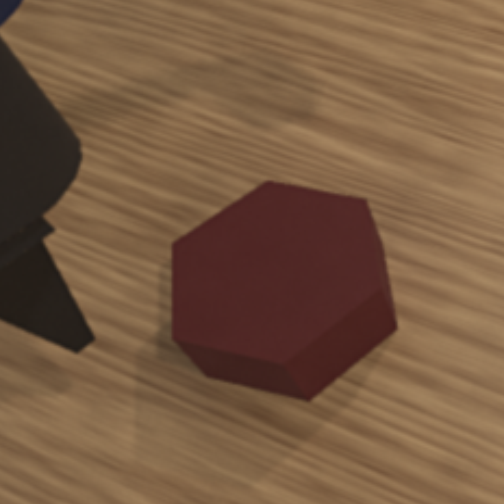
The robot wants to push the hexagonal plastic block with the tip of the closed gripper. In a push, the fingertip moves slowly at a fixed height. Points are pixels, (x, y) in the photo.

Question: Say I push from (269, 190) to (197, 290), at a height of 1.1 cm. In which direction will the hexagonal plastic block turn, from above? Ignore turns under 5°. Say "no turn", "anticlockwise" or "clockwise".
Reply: anticlockwise
